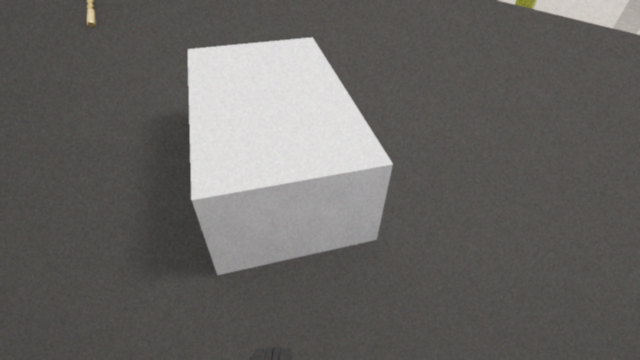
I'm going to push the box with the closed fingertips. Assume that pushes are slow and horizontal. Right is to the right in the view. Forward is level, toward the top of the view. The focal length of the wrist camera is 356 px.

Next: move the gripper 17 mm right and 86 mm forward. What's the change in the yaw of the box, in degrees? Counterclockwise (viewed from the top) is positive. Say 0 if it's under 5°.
11

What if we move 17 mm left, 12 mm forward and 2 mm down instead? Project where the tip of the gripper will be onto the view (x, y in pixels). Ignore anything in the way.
(221, 316)

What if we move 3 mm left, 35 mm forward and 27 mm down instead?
(280, 289)

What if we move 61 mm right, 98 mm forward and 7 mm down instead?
(423, 147)

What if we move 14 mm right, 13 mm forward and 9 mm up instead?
(327, 298)
